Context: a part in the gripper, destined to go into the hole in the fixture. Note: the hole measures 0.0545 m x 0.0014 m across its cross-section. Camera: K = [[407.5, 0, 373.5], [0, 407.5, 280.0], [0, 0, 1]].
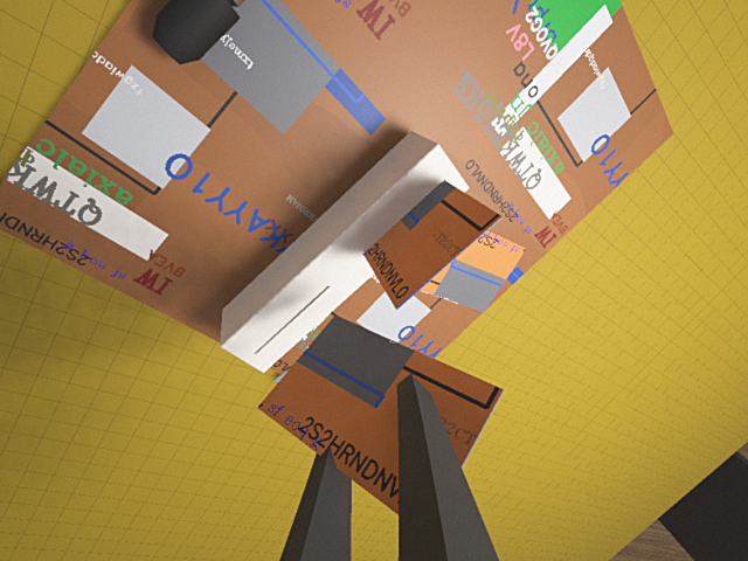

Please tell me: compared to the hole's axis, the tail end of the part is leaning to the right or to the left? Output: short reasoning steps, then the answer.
Leading end at (298, 358)
50 mm back along its center line: (383, 407)
If it were straight, that would be at (315, 448)
The difference has a component of 75.9 px to the right
At about 2.74 px/mm, that's 75.9 / 2.74 = 27.7 mm
Its tail end leans asin(27.7 / 50) = 34° that way, so its leading end points to the left
Final answer: Right
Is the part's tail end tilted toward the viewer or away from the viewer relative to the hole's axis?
Toward
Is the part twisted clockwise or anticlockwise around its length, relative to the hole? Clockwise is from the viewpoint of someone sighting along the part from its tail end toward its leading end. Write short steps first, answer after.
Across its leading end, its midline runs from (259, 405) to (333, 317)
Matched to the hole, that would run from (268, 410) to (327, 309)
So it's rolled about 15° clockwise
Final answer: Clockwise
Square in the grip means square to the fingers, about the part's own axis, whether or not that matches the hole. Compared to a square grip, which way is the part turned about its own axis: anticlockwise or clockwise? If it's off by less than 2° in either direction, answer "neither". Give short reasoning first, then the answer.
Across its leading end, its midline runs from (259, 405) to (333, 317)
Square in the fingers, that would run from (272, 411) to (323, 307)
So it's rolled about 21° clockwise
Final answer: Clockwise
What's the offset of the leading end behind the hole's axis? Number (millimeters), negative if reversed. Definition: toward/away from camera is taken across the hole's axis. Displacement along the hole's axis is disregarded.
-0.1
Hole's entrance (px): (291, 320)
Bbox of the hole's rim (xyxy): [254, 286, 329, 353]
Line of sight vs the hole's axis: 35°
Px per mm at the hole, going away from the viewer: 1.6
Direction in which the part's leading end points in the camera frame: [-0.76, -0.26, 0.60]
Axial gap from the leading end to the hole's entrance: 31.2 mm
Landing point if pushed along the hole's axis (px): (291, 320)
